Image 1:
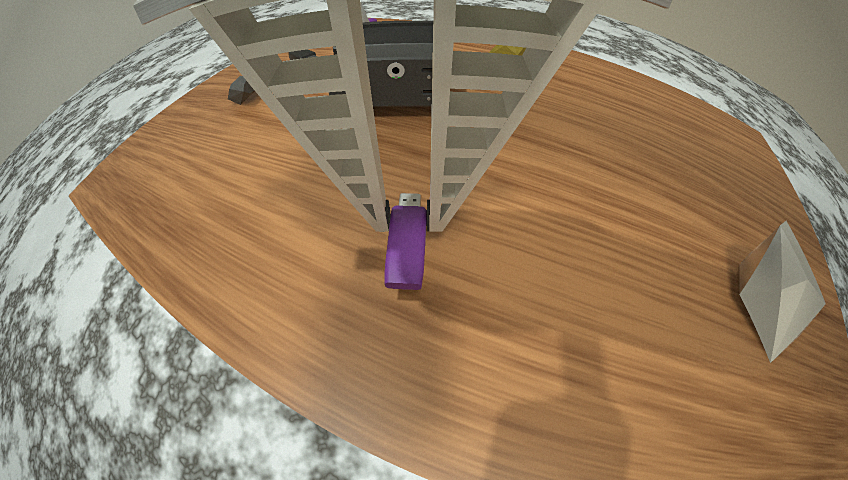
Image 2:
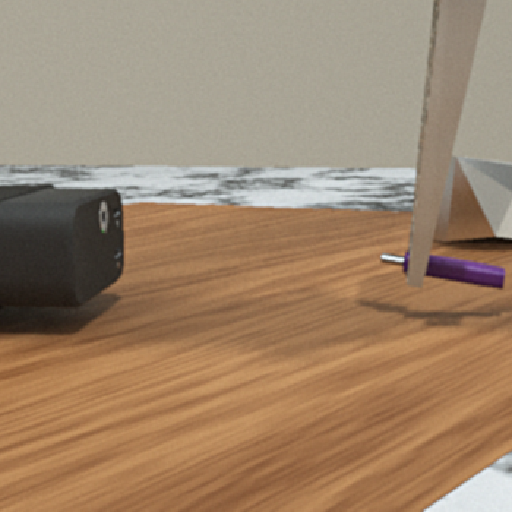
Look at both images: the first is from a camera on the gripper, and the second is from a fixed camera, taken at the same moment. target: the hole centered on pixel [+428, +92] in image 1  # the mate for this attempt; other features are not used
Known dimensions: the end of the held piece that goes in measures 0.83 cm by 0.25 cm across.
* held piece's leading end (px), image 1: (410, 194)
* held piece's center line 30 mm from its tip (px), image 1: (404, 267)
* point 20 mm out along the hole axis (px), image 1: (428, 108)
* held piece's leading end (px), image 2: (381, 257)
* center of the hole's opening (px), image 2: (117, 252)
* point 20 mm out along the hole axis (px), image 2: (175, 253)
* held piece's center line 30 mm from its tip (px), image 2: (480, 274)
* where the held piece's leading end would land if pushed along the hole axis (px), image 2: (113, 255)
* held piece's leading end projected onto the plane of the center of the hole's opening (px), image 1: (417, 92)
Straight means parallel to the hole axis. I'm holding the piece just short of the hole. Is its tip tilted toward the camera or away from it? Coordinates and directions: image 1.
Toward the camera.
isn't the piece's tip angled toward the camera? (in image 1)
yes
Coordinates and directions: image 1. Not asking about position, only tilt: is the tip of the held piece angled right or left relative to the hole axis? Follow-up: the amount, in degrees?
right, 1.4 degrees
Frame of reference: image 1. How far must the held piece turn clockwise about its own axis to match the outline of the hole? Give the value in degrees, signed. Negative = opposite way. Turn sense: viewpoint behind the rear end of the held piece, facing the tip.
0.0
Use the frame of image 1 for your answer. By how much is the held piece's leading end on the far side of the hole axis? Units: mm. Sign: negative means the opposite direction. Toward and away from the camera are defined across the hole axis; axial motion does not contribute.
0
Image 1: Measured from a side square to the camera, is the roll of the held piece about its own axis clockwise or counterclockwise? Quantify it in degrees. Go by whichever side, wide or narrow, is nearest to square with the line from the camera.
counterclockwise, 5.2 degrees
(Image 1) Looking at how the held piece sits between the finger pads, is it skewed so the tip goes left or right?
right
